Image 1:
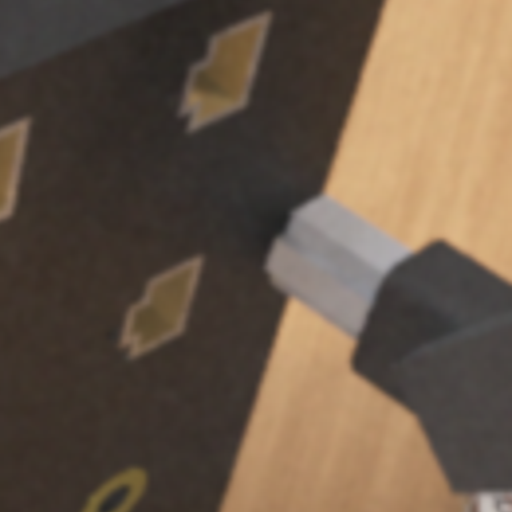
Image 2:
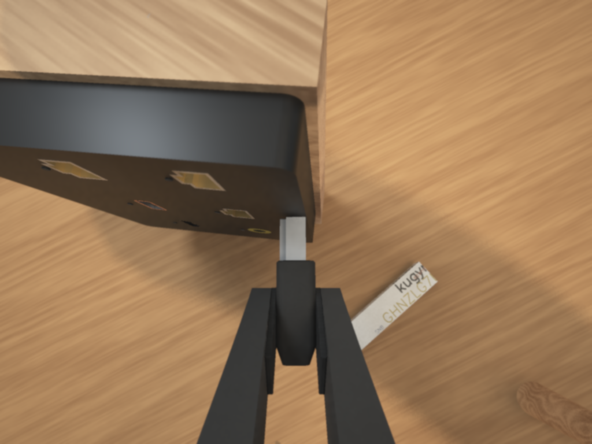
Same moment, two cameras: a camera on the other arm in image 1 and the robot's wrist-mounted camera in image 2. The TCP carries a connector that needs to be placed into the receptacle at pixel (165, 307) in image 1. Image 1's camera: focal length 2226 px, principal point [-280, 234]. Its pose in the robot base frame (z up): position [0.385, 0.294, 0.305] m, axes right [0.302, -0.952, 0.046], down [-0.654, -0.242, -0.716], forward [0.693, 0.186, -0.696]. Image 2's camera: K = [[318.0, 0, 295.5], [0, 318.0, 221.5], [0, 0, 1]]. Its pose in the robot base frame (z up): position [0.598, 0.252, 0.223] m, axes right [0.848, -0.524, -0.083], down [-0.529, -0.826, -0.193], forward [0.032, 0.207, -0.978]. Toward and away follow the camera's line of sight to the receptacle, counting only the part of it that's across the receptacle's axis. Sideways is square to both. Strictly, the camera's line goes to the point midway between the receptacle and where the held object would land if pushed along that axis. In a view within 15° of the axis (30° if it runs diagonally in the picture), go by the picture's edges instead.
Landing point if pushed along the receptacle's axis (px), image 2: [295, 218]
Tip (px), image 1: [296, 236]
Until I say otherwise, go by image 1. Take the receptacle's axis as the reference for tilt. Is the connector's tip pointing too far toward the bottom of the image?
Yes
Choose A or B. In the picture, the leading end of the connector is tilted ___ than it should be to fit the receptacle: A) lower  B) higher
A
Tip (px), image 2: [295, 220]
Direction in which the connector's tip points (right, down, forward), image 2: [0.00, -0.98, 0.20]
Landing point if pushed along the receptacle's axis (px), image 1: [292, 233]
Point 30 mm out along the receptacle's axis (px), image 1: [341, 466]
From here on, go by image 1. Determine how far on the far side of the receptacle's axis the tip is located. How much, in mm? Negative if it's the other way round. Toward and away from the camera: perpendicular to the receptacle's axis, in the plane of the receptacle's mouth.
13
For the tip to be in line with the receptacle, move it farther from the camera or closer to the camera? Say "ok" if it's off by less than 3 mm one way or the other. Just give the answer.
Closer
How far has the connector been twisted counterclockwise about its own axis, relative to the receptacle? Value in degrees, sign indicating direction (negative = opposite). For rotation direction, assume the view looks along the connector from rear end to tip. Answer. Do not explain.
-4.8
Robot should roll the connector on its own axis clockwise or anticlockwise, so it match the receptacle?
anticlockwise
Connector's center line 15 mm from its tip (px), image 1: [392, 302]
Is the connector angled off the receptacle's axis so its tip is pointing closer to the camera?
Yes
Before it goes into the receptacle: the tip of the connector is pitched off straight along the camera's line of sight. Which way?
Toward the lens
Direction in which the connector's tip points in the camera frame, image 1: [-0.65, -0.54, 0.53]
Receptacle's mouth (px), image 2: [239, 213]
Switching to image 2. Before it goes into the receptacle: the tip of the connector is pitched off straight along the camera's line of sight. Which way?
Away from the lens
